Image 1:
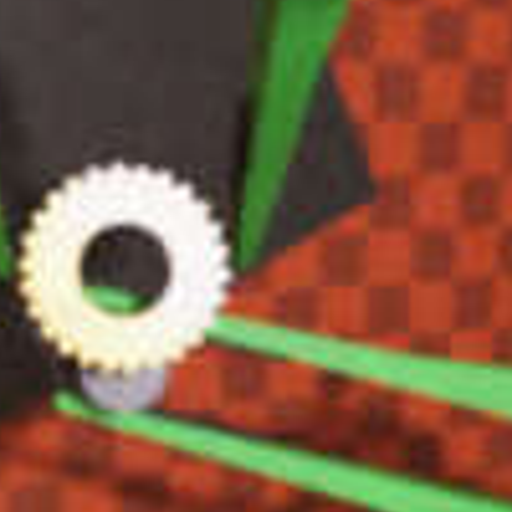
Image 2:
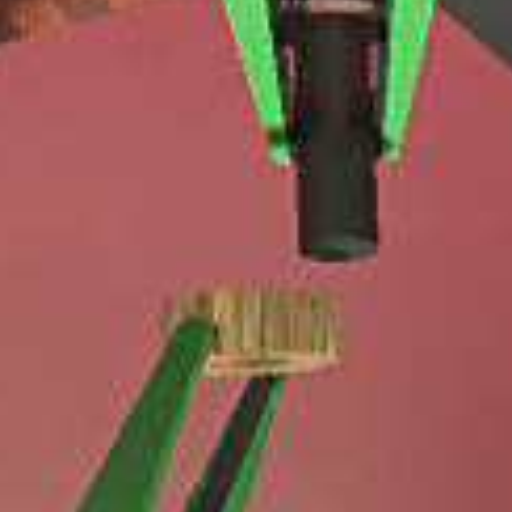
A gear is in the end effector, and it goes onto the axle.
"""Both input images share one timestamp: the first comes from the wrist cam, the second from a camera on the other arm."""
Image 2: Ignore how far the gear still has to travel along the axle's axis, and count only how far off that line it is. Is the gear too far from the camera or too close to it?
Too far from the camera, by 4.9 mm.

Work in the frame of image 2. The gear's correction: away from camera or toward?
Toward the camera.

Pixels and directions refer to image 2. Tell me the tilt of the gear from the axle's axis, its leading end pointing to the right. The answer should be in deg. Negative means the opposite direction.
-1
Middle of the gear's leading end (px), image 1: (125, 269)
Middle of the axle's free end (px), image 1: (124, 368)
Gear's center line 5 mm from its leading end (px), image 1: (125, 269)
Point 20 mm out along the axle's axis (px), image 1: (131, 380)
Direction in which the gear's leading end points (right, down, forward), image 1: [-0.06, -0.11, 0.99]
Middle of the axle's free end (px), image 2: (339, 250)
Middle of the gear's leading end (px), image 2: (251, 304)
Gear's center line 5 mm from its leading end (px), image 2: (252, 335)
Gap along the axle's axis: 7.4 mm
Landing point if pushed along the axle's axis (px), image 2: (250, 261)
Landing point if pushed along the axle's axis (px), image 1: (122, 269)
